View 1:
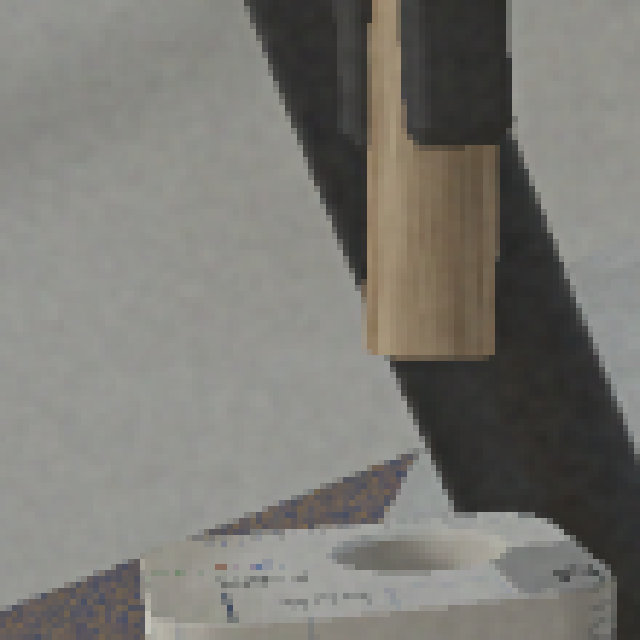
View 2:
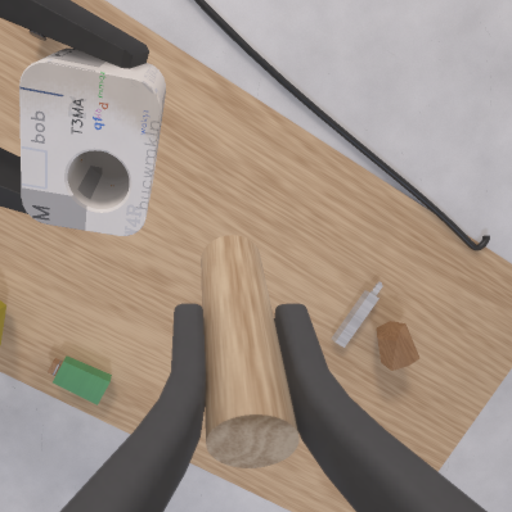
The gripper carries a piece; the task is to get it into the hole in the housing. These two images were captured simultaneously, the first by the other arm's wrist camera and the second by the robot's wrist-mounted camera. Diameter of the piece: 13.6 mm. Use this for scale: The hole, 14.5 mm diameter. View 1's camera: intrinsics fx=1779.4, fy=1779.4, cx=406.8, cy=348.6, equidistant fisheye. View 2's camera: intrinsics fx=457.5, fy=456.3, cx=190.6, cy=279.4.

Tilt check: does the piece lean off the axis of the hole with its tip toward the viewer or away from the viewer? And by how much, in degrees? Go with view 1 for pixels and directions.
2 deg toward
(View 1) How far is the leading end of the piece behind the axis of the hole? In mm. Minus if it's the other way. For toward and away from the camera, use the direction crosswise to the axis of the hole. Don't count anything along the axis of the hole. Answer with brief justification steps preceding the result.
View 1: tip at (428, 351), hole at (419, 549)
View 2: tip at (230, 260), hole at (98, 181)
Let g be the gap along the axis, d the offset away from view 1's camera, and s the offset to the right in view 1
s ≈ 1.8 mm
In view 1 it looks 20.6 mm out along the axis: 0.97 g + 0.24 d = 20.6
In view 2 it looks 33.7 mm across the axis (right is positive): 0.99 d + 0.14 s = 33.7
Solving: g = 12.9 mm, d = 33.8 mm
So: 33.8
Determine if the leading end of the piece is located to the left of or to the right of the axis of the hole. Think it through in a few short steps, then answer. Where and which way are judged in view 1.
Tip at (428, 351), hole at (419, 549)
Gap along the axis ≈ 12.9 mm
Pushed straight in, it lands at (434, 472)
Its miss has a component of 18.5 px to the right
Scale that way ≈ 10.39 px/mm
Offset = 18.5 / 10.39 = 1.8 mm
So: right
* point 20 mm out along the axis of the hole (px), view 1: (408, 321)
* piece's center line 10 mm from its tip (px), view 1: (430, 255)
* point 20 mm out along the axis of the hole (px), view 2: (80, 218)
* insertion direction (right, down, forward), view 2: [0.00, -0.54, 0.84]
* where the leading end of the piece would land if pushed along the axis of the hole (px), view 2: (226, 234)
